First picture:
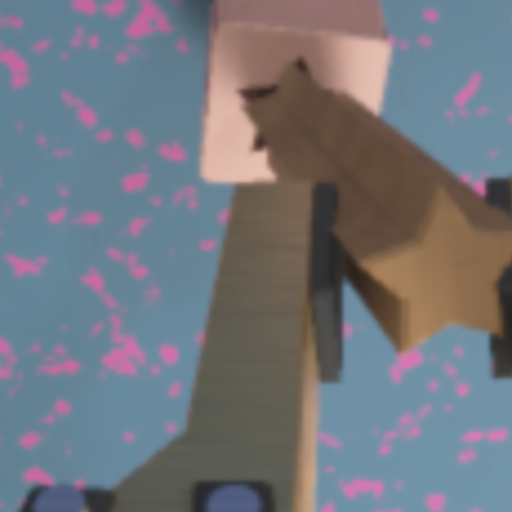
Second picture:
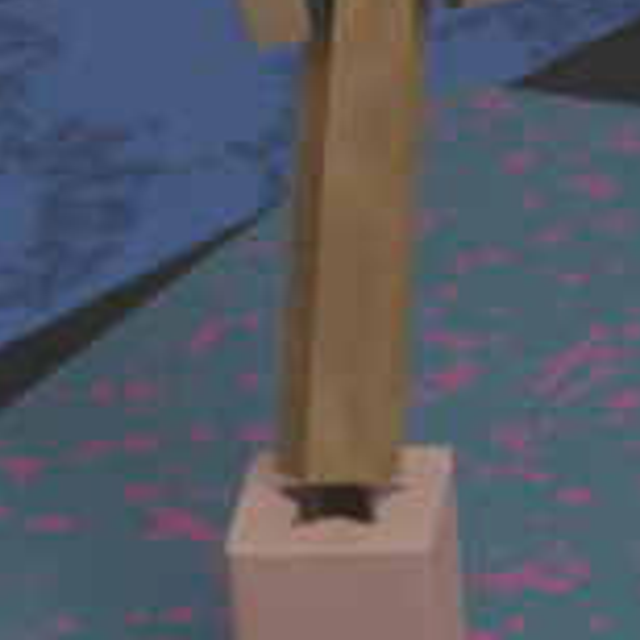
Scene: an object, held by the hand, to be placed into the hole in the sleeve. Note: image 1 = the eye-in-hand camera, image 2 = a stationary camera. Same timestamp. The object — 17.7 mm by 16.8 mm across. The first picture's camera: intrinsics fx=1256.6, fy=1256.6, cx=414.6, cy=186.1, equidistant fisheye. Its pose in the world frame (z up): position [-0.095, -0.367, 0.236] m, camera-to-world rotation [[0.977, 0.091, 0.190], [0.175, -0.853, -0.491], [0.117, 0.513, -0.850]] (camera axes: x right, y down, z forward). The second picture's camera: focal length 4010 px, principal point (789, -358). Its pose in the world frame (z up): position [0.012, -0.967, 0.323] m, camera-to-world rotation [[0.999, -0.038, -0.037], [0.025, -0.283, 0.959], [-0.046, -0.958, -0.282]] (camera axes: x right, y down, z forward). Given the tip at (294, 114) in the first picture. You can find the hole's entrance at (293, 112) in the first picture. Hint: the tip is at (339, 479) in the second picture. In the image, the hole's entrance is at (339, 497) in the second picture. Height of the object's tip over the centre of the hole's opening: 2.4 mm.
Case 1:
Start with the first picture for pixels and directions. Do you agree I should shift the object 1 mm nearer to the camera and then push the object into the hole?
Not yet. That move goes the wrong way. Tilt the object's rear end 9 deg to the left and 17 deg further from the camera, pivoting on its tip. Twist it 12 deg clockwise, as seen from its rear end. Move the object 1 mm further from the camera. Then push it straight in.

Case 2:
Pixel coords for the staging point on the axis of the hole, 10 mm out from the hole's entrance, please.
(295, 141)

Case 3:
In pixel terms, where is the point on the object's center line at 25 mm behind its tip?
(323, 145)

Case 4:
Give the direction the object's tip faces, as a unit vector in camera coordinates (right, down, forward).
[-0.26, -0.23, 0.94]

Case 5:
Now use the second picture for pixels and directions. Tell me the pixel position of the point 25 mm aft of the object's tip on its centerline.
(350, 301)

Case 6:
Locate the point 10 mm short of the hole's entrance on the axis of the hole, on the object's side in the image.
(334, 433)

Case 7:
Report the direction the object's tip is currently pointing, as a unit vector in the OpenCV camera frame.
[-0.06, 1.00, -0.03]

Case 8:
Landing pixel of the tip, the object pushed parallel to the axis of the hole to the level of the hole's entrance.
(340, 494)

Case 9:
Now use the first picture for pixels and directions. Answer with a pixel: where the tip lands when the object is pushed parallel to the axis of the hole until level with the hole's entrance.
(293, 108)
